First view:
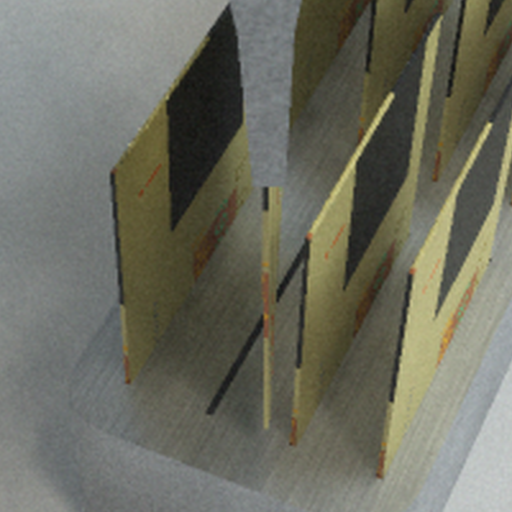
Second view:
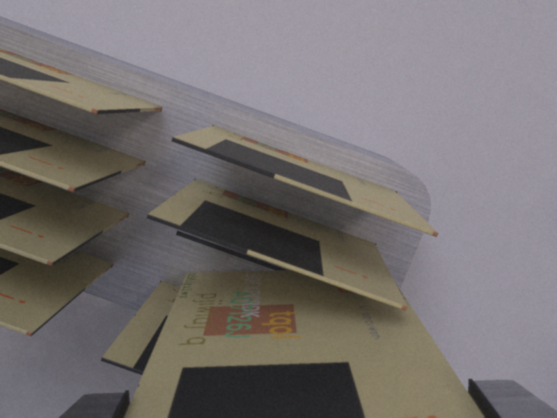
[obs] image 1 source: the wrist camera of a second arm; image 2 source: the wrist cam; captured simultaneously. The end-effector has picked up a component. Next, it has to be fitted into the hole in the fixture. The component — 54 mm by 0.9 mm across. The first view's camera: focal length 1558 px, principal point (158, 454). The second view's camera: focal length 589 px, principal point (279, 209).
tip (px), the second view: (286, 271)
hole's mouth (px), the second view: (266, 264)
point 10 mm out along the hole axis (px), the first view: (273, 268)
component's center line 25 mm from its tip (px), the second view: (289, 304)
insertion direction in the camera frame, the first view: [0.03, 0.57, 0.82]
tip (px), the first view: (273, 300)
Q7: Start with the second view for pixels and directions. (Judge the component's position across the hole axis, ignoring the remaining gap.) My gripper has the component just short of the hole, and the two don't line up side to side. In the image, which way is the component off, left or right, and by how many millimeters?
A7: Right, 5.8 mm
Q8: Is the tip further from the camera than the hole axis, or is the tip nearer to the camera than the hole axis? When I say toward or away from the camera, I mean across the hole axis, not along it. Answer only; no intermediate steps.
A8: nearer
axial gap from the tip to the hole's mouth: 0.83 cm
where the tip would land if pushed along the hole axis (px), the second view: (287, 263)
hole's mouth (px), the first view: (271, 305)
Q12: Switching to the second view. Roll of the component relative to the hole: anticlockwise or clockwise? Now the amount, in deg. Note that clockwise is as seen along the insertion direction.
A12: 21° anticlockwise
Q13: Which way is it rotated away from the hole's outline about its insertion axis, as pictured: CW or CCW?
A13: CCW
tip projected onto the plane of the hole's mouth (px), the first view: (272, 330)
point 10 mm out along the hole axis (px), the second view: (264, 274)
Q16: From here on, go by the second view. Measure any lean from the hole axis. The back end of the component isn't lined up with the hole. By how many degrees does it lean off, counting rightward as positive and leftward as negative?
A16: +4°
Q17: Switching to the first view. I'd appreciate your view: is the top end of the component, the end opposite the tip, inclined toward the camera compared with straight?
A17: Yes
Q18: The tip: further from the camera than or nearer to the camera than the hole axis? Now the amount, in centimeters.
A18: 0.59 cm nearer
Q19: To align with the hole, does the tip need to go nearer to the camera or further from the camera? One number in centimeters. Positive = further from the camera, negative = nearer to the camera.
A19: 0.59
